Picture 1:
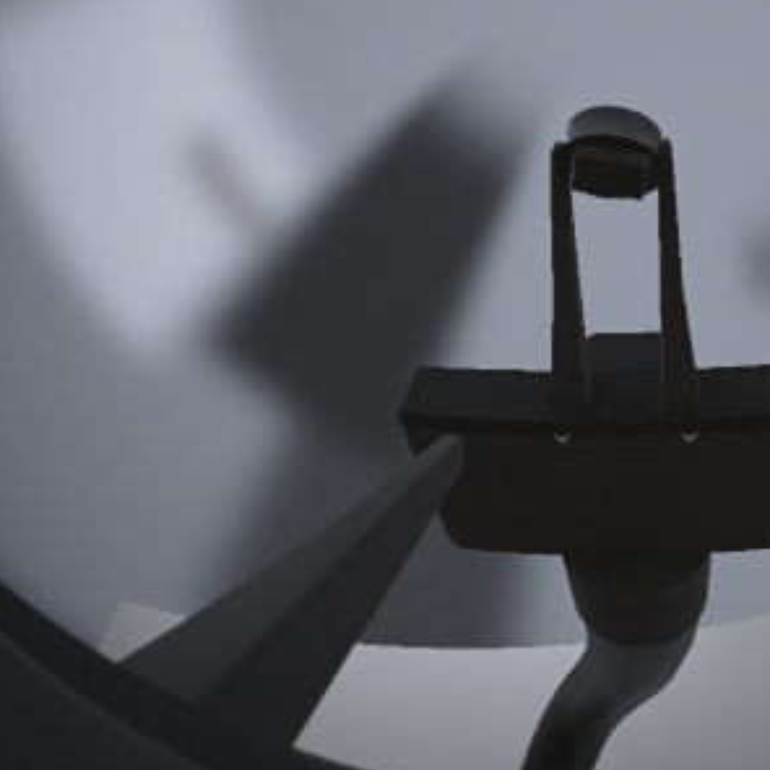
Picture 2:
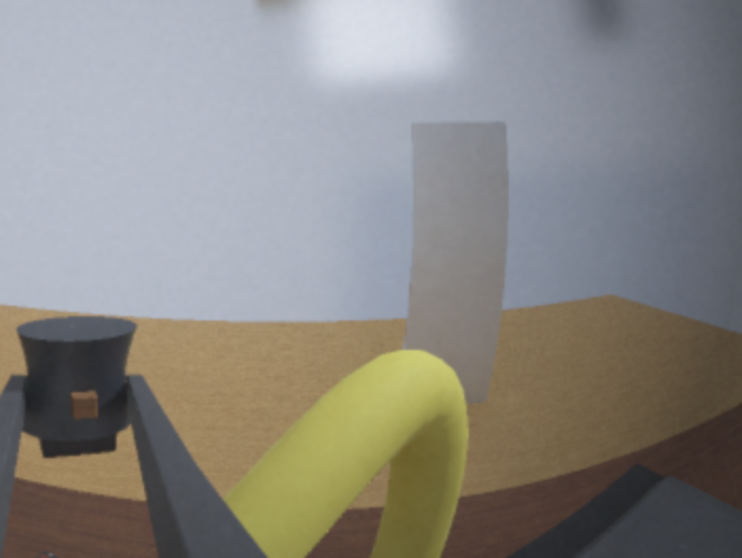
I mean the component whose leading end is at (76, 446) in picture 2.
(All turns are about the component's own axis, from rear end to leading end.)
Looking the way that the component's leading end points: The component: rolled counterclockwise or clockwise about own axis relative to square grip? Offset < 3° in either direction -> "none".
counterclockwise
